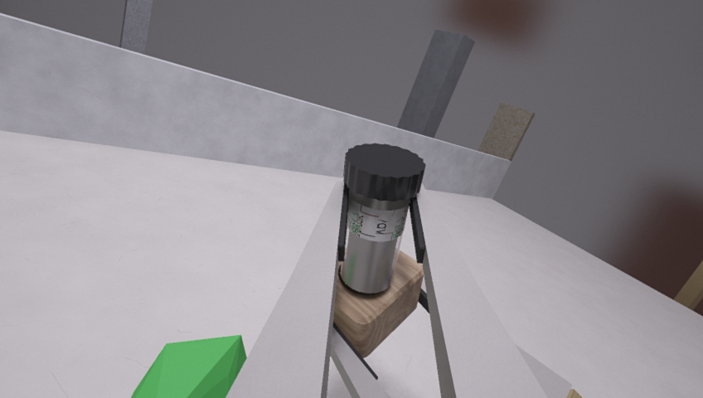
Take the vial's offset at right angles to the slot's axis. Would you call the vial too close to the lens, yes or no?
Yes
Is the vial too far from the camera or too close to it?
Too close to the camera, by 5 mm.
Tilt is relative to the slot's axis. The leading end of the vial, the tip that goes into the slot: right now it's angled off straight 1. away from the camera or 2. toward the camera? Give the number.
2
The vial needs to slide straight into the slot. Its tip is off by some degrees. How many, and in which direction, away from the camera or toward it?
6 degrees, toward the camera.
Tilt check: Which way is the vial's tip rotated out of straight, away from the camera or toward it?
The tip is rotated 6° toward the camera.
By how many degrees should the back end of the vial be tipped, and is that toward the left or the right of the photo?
4°, toward the left.
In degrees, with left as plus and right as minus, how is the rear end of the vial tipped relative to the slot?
-4°
